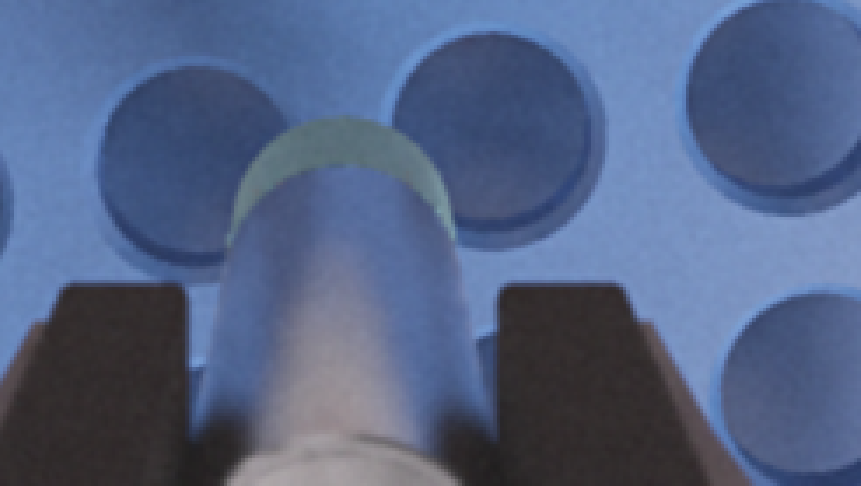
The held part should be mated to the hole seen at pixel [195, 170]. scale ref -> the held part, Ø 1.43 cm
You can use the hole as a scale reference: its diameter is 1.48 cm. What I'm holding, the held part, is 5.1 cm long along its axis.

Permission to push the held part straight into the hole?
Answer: Not yet. Shift the held part 10.5 mm left and 1.6 mm to the far side. Then guide it straight in.
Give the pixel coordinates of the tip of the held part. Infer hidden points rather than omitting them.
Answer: (342, 222)
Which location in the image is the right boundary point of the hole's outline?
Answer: (296, 184)
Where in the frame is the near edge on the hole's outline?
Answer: (209, 70)
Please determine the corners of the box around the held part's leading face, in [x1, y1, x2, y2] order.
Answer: [234, 114, 450, 330]
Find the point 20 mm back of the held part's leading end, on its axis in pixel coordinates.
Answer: (342, 334)
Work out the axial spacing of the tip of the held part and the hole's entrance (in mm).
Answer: 12.6
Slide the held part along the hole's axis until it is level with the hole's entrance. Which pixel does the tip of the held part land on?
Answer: (342, 168)
